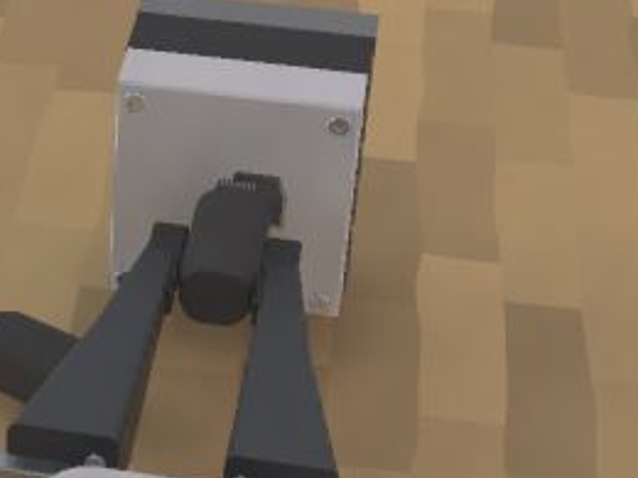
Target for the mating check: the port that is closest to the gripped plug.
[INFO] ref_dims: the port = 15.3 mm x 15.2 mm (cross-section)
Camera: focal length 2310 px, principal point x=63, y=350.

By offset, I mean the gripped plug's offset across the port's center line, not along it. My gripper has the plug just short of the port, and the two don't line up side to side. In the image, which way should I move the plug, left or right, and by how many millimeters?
Right, 5.1 mm
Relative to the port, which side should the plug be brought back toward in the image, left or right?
Right
